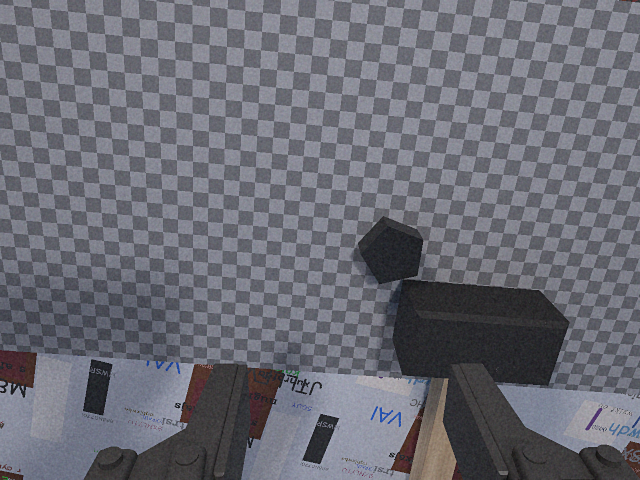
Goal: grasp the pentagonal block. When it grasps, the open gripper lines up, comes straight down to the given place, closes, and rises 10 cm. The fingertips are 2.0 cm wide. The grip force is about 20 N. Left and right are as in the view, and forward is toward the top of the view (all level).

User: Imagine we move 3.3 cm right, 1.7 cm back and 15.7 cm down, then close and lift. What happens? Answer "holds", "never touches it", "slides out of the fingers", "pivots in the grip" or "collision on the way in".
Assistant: holds
